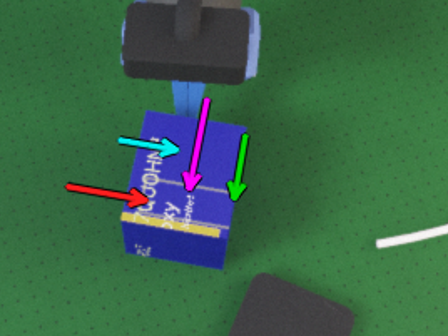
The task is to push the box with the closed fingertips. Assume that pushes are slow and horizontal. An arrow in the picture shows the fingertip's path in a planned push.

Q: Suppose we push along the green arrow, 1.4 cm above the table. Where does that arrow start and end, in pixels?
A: From [245, 136] to [234, 197]

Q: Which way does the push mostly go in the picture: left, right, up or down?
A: down

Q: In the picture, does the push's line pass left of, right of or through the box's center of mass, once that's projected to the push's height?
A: Right of it

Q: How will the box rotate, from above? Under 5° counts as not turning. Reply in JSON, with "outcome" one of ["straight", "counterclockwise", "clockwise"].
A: {"outcome": "clockwise"}
